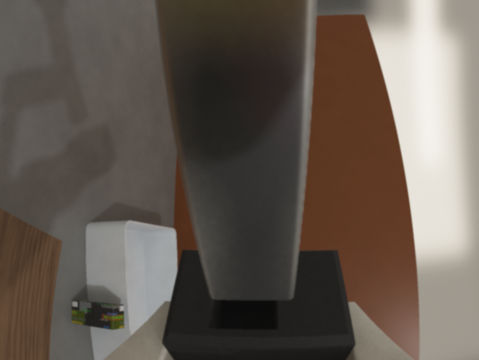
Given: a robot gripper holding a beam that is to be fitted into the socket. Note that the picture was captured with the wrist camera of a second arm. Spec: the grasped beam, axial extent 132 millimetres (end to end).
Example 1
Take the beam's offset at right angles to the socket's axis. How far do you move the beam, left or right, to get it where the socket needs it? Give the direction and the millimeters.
2.3 mm left
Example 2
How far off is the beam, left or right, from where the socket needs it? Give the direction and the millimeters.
2.3 mm right
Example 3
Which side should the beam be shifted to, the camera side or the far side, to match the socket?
The far side, 2.3 mm.
